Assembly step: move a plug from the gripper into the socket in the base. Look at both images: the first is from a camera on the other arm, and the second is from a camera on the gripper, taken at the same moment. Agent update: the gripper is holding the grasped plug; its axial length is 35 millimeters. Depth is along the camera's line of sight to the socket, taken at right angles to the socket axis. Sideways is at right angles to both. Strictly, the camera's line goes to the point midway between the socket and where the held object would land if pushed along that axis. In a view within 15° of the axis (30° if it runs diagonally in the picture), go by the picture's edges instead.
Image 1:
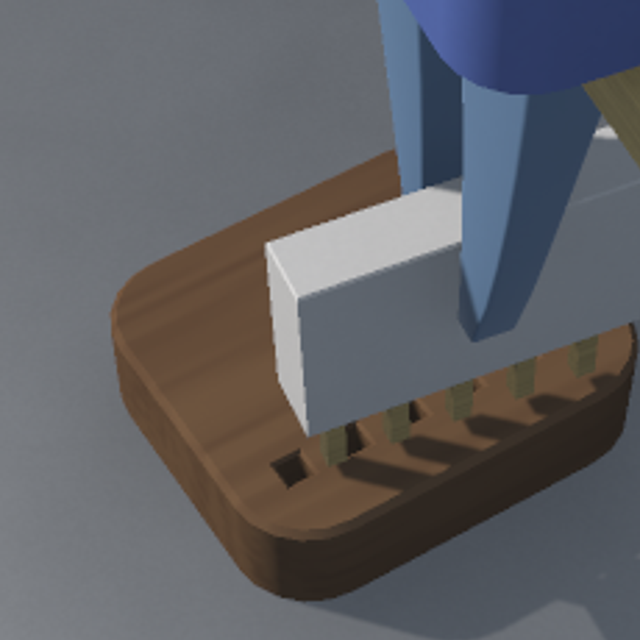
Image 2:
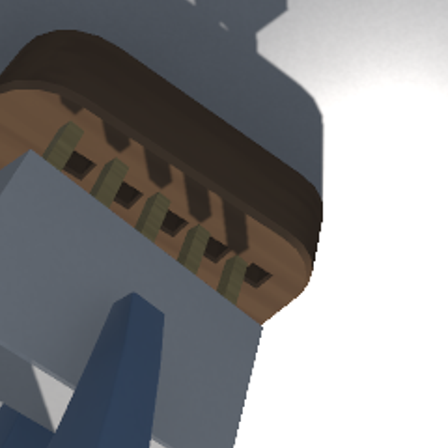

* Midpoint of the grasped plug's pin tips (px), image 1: (458, 411)
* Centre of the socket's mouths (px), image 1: (408, 409)
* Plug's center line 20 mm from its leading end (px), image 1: (460, 300)
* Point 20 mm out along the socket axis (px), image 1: (412, 302)
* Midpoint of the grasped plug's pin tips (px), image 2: (159, 199)
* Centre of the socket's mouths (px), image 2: (169, 222)
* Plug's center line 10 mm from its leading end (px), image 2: (137, 251)
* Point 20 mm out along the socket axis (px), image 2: (125, 327)
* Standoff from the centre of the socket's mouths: 2 mm
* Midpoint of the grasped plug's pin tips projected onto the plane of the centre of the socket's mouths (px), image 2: (162, 192)
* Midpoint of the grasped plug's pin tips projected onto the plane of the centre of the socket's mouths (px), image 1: (457, 419)
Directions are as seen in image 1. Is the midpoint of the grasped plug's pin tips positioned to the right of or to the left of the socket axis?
Right
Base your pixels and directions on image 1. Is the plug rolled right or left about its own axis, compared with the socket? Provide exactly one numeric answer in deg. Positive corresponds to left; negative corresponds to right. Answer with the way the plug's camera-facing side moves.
9
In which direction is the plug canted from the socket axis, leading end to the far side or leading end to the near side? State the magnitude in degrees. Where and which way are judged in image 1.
1 degree to the near side
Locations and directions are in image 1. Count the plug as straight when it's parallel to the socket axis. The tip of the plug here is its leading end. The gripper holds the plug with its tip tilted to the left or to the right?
The tip is tilted to the right.
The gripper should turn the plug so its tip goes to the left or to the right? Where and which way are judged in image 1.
So the tip goes to the left.
